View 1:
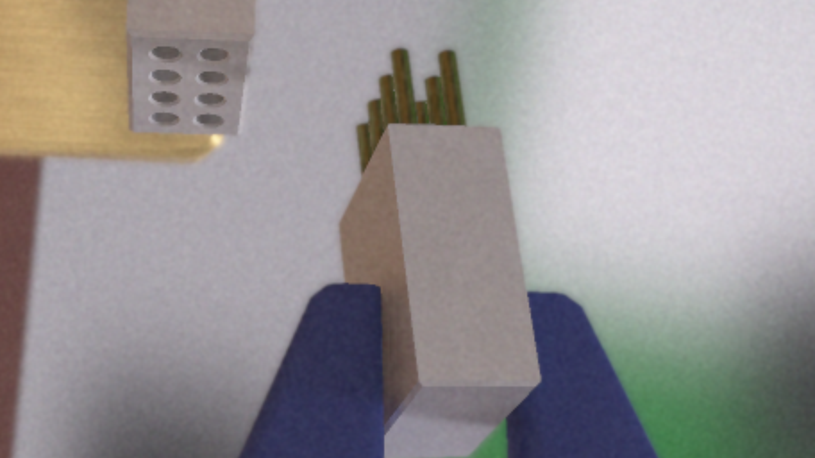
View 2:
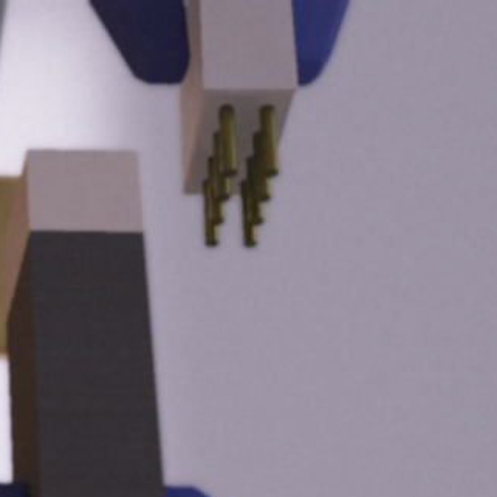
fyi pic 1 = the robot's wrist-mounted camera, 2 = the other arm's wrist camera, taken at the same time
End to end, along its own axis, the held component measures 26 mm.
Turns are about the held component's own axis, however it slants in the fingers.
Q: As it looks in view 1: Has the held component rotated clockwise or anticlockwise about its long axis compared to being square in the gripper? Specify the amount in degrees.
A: clockwise, 6.3 deg
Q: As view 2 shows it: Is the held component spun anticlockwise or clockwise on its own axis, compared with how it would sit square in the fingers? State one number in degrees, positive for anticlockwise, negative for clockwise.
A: 6.3
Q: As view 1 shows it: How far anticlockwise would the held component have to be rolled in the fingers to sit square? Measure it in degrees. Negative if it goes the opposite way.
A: 6.3
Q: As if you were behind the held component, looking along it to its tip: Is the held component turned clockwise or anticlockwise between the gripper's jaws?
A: clockwise
